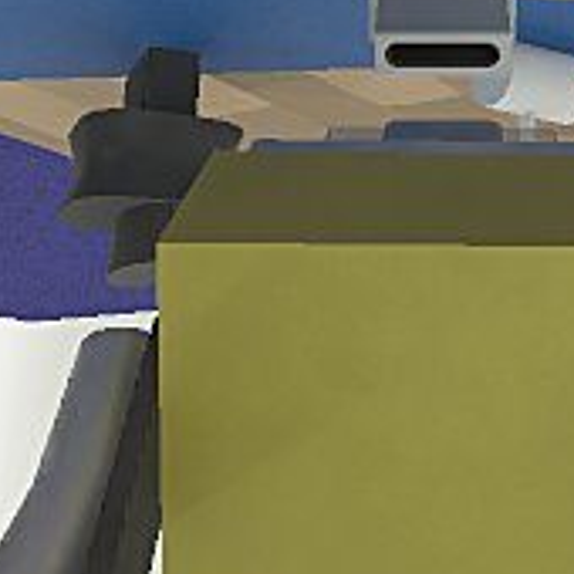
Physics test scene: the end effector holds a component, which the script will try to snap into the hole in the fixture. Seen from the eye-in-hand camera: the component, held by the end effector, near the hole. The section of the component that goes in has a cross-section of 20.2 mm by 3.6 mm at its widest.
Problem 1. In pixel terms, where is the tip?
[443, 130]
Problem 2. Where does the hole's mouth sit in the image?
[442, 54]
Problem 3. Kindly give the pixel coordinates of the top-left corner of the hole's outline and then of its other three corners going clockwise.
[389, 45], [496, 45], [495, 64], [389, 64]
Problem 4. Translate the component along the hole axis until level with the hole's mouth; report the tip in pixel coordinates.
[442, 54]
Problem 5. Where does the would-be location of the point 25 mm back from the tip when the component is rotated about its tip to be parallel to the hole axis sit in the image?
[443, 216]
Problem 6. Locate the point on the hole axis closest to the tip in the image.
[443, 130]
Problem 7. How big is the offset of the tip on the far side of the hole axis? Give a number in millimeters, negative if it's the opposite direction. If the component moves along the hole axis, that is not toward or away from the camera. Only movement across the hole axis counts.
-0.1
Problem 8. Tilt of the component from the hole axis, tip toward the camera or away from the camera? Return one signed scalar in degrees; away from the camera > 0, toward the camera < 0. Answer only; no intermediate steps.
13
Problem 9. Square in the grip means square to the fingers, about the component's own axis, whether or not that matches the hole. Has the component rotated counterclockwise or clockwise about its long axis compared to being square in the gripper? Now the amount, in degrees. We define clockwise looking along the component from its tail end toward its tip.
0°
